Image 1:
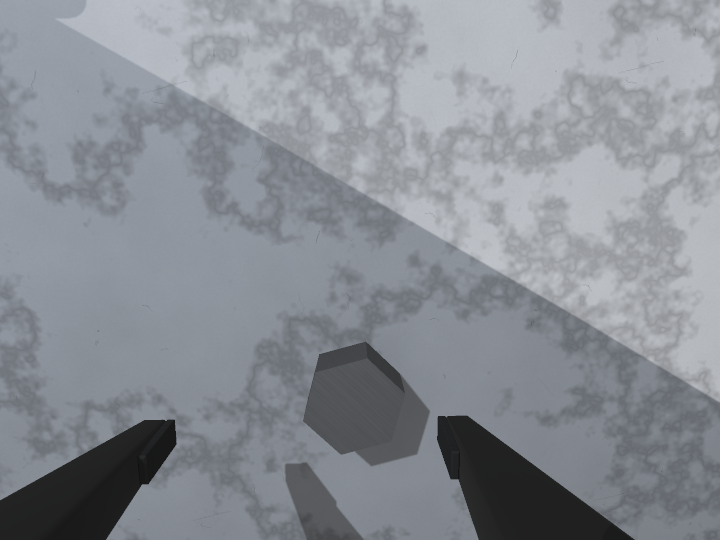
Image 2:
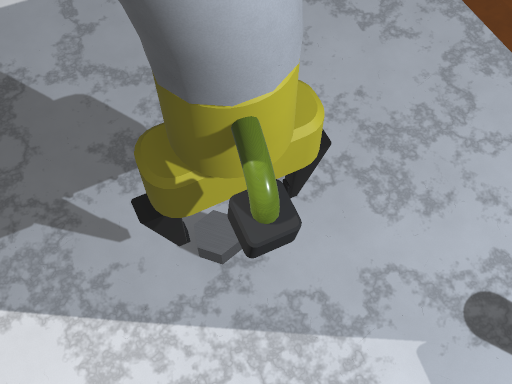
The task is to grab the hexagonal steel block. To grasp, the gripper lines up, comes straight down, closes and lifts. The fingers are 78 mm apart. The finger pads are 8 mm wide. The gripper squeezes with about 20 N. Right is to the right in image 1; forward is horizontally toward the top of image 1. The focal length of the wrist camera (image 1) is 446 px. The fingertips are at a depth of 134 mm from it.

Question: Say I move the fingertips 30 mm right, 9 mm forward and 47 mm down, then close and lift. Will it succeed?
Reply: No.

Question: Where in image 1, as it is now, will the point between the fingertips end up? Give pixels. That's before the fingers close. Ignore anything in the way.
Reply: (393, 346)

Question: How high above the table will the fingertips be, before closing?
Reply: 6 mm
